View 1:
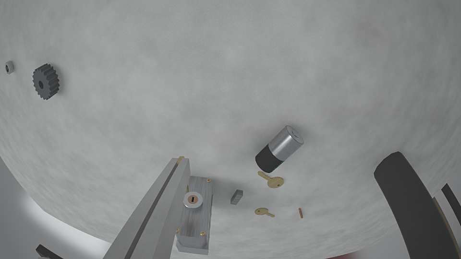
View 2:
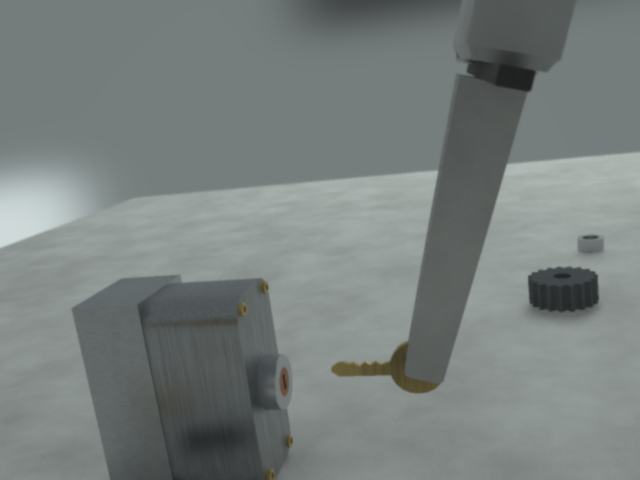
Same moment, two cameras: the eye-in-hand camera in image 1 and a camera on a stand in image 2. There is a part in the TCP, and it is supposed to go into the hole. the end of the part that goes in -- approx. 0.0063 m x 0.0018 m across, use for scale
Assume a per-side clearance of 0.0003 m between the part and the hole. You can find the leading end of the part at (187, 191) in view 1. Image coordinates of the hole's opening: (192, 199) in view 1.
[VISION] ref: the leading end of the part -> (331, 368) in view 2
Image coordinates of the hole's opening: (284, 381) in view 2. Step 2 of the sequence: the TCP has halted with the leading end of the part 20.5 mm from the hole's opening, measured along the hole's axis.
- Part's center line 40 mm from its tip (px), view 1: (180, 165)
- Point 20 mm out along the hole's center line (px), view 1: (191, 189)
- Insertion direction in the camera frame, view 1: [-0.10, 0.80, 0.58]
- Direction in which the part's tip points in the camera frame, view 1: [0.00, 0.84, 0.55]
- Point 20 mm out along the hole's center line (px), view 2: (329, 380)
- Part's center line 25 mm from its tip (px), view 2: (391, 367)
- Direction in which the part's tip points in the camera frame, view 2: [-0.99, 0.05, 0.16]
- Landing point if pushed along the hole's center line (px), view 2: (285, 370)
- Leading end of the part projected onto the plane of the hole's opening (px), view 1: (189, 201)
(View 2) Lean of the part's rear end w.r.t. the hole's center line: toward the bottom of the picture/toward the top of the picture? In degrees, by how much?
0 degrees
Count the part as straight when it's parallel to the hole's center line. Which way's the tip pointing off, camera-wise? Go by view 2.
Toward the camera.
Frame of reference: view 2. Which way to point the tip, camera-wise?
Away from the camera.
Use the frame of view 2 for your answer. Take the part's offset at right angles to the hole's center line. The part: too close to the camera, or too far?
Too far
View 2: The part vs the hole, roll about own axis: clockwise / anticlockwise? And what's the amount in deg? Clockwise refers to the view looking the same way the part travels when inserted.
Hard to tell from this view: probably between 8 degrees clockwise and 23 degrees anticlockwise. A closer look or another angle would help.
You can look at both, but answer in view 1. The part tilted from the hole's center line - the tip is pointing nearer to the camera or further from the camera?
Nearer
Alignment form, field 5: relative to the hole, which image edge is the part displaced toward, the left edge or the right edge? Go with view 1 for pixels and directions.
Left edge
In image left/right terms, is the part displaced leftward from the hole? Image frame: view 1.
Yes
